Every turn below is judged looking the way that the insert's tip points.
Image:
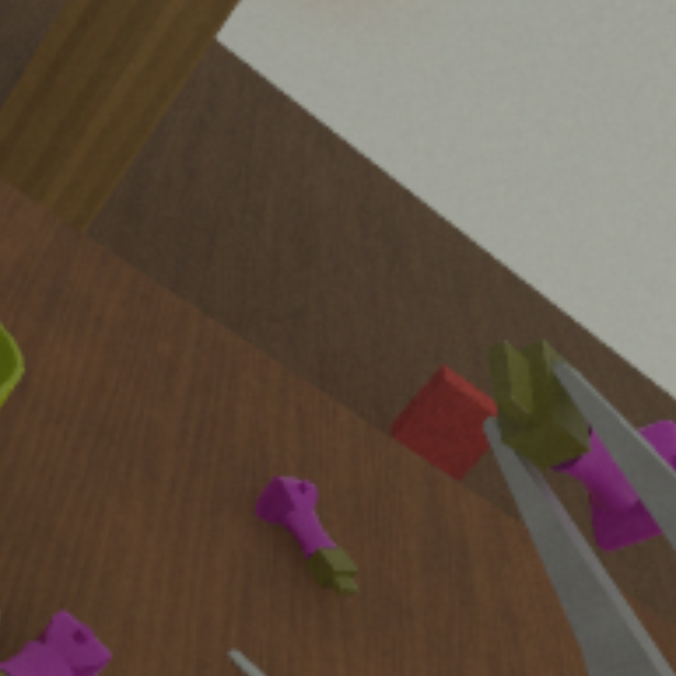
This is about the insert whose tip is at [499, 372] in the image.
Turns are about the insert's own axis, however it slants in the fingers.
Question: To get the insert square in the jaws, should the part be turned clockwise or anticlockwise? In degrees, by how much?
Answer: clockwise, 19.9 degrees
